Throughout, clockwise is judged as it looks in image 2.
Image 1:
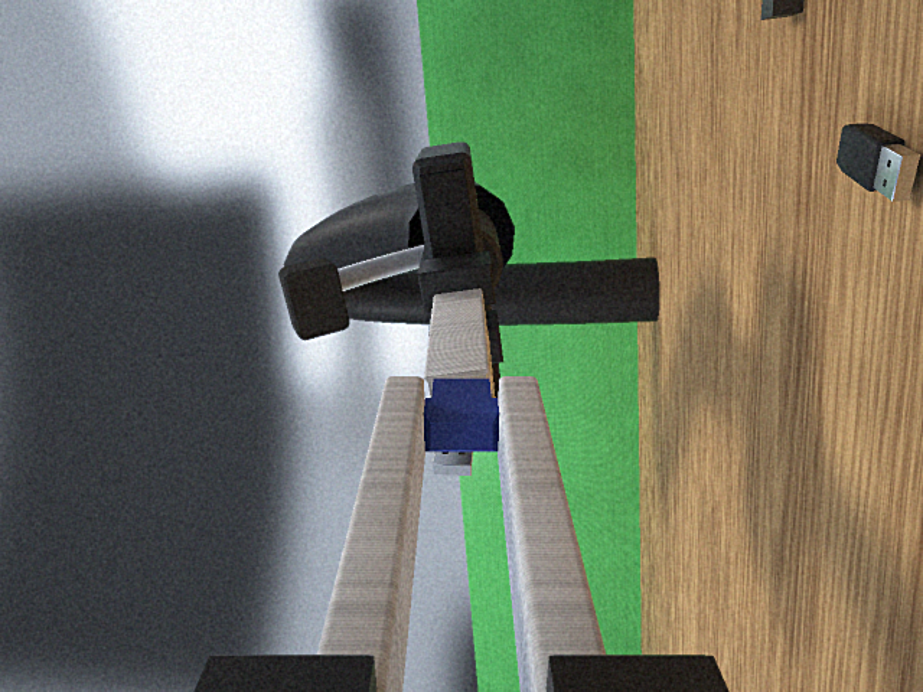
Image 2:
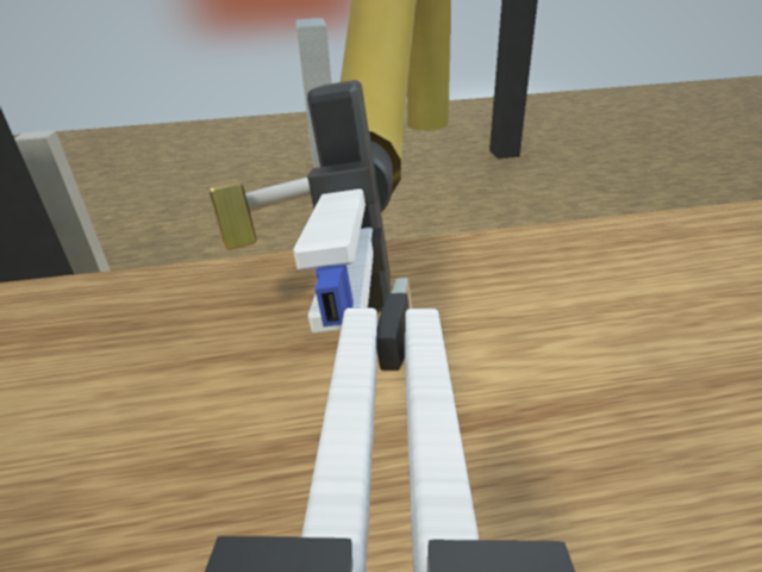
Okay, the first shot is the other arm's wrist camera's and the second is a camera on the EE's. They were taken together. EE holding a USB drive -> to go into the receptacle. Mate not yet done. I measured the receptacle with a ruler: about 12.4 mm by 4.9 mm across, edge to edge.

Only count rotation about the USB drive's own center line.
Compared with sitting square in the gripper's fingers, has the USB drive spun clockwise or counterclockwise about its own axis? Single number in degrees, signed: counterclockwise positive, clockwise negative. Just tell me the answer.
8.2
